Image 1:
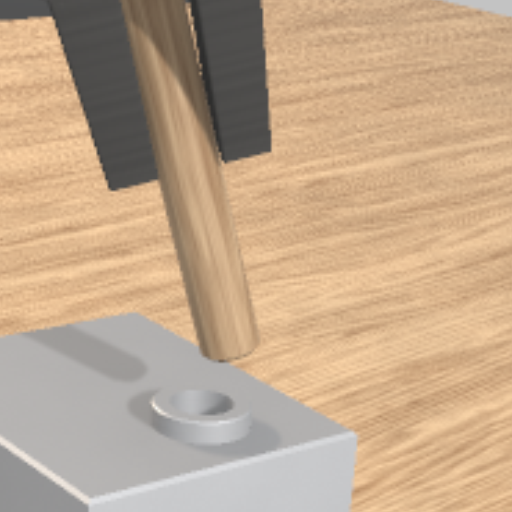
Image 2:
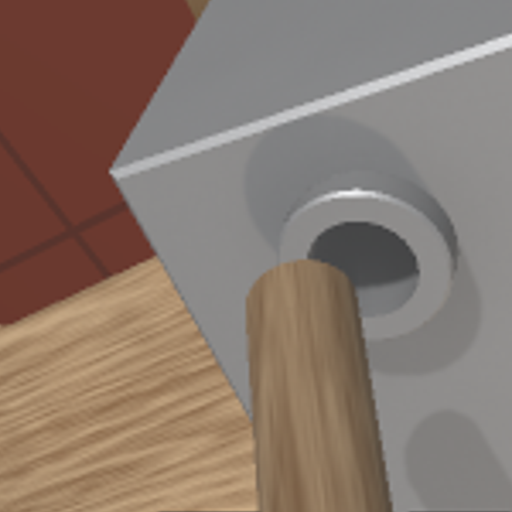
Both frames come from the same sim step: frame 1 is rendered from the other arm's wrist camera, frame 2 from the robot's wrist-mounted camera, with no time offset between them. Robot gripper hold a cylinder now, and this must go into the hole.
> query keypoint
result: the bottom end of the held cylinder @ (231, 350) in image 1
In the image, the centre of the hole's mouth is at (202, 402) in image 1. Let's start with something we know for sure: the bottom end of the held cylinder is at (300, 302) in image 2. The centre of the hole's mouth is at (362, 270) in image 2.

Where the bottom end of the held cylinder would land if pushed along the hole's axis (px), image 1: (227, 409)
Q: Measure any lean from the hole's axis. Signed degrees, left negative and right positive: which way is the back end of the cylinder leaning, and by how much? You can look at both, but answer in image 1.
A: -15°
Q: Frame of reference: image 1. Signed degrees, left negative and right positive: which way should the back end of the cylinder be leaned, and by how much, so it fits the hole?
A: +15°
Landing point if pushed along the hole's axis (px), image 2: (324, 237)
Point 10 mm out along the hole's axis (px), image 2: (343, 327)
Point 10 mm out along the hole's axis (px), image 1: (205, 350)
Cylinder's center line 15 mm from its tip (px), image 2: (312, 398)
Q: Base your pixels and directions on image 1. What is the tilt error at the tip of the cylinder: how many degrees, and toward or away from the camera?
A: 5° away from the camera
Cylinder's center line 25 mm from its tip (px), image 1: (200, 218)
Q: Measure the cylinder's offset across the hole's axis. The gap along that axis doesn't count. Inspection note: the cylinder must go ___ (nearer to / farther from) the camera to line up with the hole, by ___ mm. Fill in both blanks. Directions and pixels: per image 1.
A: Farther from, 2.5 mm
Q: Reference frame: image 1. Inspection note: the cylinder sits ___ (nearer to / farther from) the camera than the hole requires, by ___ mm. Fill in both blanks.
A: Nearer to, 2.5 mm
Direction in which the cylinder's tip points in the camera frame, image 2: [0.00, -0.67, 0.74]
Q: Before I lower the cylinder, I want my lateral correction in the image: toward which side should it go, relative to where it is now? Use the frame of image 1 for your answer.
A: The left.
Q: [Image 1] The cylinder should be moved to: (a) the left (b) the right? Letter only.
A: a
